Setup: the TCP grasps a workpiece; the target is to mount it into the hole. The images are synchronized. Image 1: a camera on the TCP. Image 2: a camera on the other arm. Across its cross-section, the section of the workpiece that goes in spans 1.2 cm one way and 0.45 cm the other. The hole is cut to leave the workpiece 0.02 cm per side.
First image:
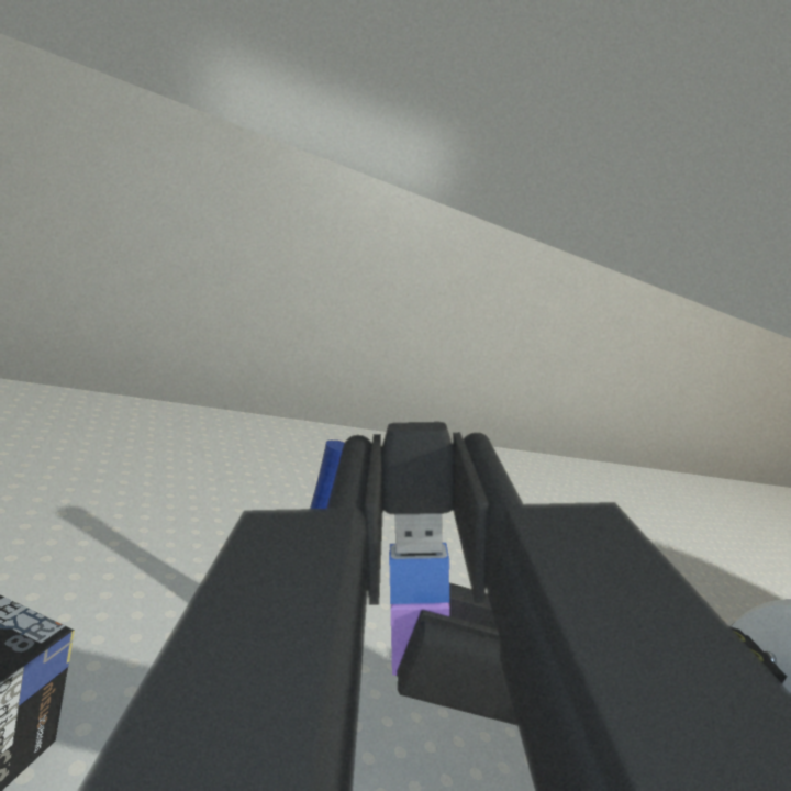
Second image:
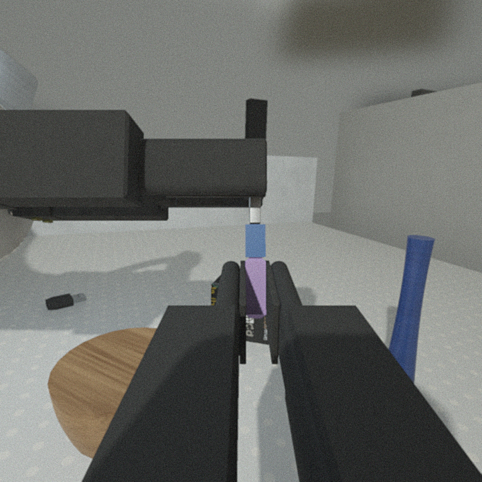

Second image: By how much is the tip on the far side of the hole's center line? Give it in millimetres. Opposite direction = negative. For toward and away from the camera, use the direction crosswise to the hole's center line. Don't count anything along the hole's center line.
0.0
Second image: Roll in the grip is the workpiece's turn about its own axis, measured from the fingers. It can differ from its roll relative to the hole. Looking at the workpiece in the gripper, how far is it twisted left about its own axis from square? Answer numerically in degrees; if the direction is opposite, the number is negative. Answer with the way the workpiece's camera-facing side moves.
0
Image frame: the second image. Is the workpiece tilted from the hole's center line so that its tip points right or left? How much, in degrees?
0 degrees
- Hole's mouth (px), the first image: [418, 551]
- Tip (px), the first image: [418, 548]
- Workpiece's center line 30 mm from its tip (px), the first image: [417, 440]
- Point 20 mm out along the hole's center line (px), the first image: [417, 480]
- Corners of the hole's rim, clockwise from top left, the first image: [395, 546], [441, 545], [443, 555], [395, 556]
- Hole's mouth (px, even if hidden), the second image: [254, 226]
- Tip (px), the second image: [254, 224]
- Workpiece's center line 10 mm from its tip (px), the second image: [254, 201]
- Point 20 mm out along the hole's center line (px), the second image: [254, 179]
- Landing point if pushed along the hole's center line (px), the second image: [254, 226]
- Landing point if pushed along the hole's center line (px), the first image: [418, 551]
